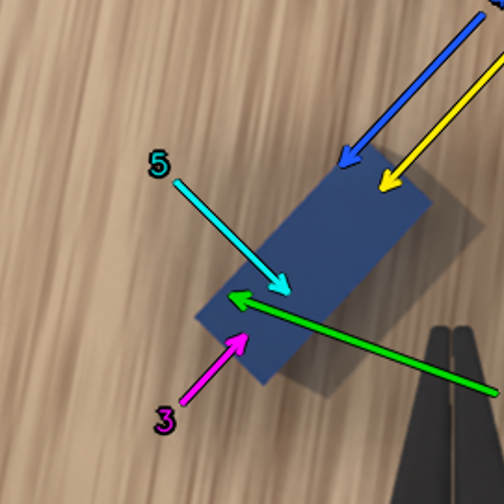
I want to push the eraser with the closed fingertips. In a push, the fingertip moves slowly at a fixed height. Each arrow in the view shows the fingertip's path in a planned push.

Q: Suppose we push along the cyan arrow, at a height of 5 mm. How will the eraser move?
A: It slides, and turns counterclockwise by about 35° (seen from above).
